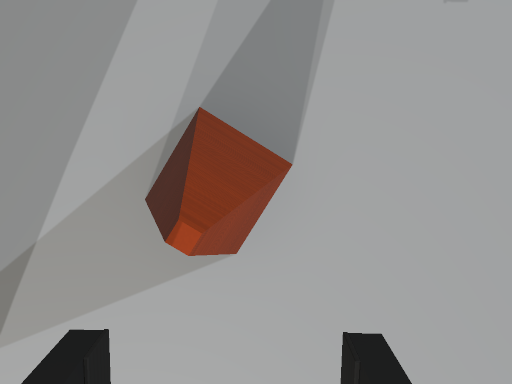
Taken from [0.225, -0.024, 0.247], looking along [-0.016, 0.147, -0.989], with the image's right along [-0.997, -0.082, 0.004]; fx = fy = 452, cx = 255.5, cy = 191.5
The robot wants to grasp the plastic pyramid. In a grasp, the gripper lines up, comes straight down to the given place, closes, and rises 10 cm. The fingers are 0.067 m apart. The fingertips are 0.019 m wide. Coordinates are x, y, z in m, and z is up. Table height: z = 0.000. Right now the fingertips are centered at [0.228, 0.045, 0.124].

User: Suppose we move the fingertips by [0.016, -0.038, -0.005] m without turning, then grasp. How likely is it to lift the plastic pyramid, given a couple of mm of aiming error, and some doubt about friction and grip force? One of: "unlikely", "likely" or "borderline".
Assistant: likely

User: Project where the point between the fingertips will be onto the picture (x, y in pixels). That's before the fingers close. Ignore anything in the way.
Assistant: [180, 225]

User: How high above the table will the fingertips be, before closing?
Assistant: 0.120 m

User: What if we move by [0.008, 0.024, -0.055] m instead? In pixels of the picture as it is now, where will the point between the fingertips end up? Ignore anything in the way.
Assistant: [210, 344]

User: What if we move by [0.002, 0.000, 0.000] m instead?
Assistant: [218, 360]
